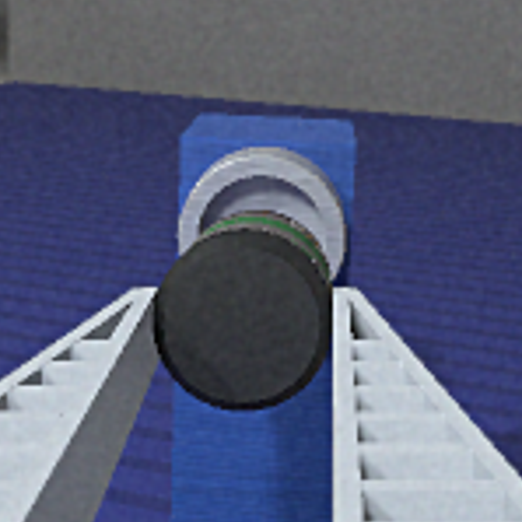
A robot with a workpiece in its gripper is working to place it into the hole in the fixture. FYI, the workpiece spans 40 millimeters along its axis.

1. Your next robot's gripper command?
Tilt the workpiece's tail end 7 degrees toward the bottom of the picture, pivoting on its leading end. Shift the workpiece 1.9 mm left and 2.0 mm toward the bottom of the picture. Then guide it straight in.
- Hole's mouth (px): (261, 239)
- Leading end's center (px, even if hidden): (257, 282)
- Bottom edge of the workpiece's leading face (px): (258, 344)
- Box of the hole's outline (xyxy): [197, 175, 325, 300]
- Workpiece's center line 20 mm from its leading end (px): (250, 301)
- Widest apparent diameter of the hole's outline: 129 px
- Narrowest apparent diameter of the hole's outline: 124 px
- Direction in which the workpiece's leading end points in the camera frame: [0.00, -0.05, 1.00]
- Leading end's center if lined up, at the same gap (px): (248, 292)
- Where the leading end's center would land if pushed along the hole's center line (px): (269, 230)
